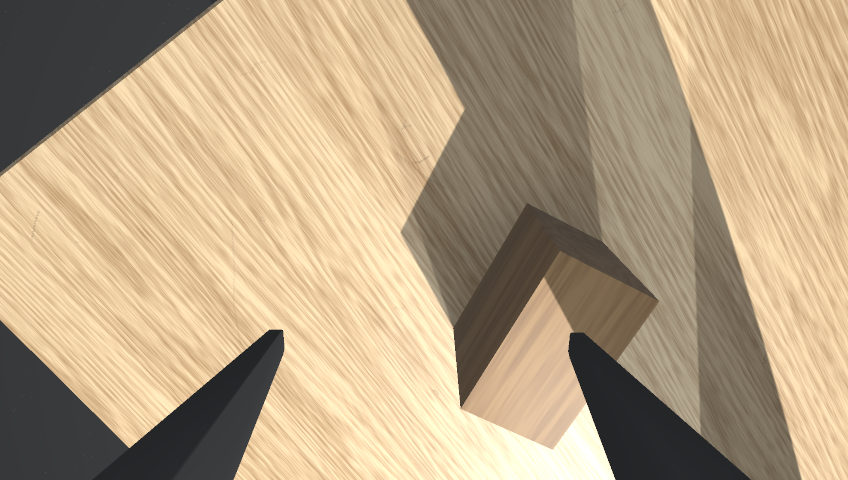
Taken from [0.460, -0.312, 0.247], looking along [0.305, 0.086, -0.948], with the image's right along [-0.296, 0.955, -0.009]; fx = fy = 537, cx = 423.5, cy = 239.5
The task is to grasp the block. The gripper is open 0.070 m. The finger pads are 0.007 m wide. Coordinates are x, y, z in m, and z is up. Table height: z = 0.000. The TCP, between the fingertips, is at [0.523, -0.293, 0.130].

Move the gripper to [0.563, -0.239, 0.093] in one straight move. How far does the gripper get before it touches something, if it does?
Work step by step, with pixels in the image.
Path of the gripper's tip: [426, 341] to [543, 430]
Height above the table: 0.130 m to 0.093 m
Nothing is in the way.
Answer: All the way
